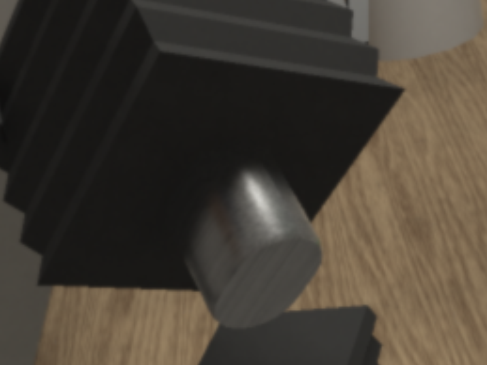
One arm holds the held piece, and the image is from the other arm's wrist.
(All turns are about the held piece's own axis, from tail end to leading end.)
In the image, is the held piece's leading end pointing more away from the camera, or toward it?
Toward
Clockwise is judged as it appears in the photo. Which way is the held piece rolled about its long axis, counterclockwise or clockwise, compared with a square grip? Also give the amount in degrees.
31° clockwise
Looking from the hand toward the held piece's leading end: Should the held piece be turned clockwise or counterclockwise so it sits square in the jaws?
Clockwise
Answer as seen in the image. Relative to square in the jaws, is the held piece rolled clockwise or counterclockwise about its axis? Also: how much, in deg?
31° clockwise
